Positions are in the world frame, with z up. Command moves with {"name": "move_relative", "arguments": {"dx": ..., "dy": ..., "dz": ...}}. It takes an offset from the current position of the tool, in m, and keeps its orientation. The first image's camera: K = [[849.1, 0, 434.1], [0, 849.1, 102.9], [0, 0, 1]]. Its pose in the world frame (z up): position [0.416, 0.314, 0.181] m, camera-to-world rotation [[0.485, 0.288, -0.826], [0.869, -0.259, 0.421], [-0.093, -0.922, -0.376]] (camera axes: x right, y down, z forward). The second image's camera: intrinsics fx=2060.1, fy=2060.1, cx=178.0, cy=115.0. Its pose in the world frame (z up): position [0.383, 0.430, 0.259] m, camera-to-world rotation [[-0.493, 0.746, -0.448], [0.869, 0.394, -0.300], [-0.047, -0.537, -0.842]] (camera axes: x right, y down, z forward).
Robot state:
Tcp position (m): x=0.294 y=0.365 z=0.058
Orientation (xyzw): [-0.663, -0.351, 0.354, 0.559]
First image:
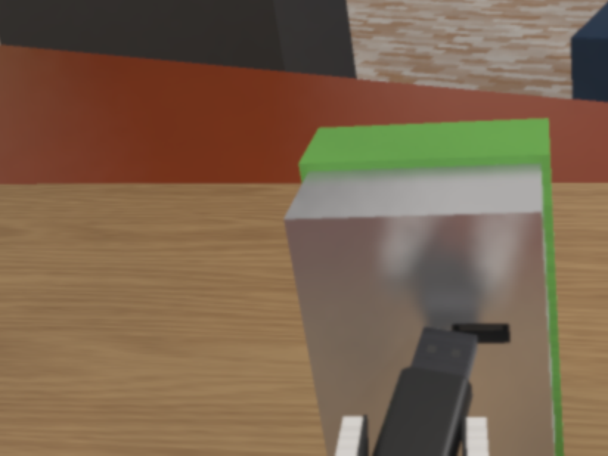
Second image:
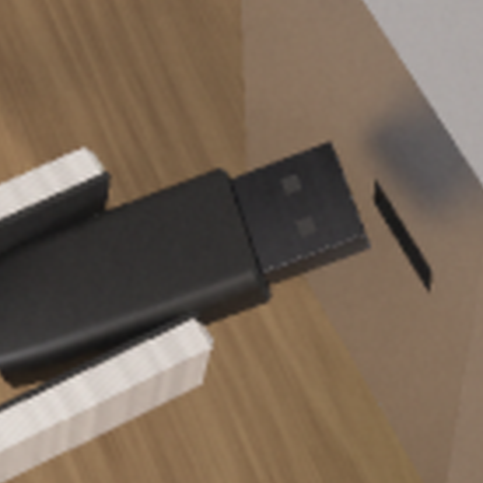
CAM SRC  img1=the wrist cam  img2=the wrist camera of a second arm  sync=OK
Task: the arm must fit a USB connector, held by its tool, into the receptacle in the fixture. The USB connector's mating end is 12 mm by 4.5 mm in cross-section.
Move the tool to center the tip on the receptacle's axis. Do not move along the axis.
{"name": "move_relative", "arguments": {"dx": 0.004, "dy": 0.005, "dz": -0.002}}
